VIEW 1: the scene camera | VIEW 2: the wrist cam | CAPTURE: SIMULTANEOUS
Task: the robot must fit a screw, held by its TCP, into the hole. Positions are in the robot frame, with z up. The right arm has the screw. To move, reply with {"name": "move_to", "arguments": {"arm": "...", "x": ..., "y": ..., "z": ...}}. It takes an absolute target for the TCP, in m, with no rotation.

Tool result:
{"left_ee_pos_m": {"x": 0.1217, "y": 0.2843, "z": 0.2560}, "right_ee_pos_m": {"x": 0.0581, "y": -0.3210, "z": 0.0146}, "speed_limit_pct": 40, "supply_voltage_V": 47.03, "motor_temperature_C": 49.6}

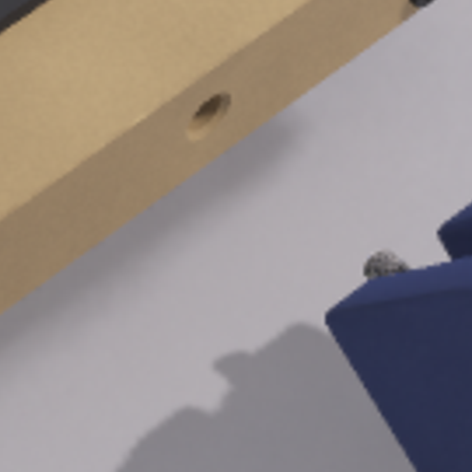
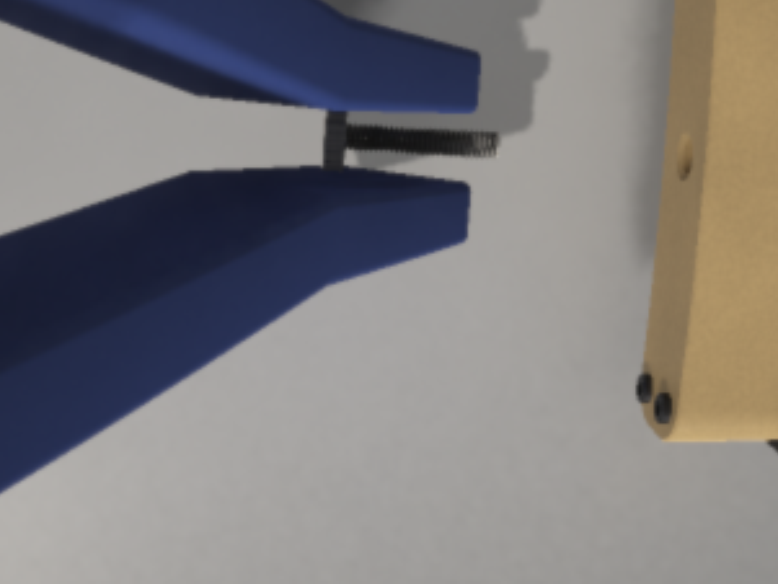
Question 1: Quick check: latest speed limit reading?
40%
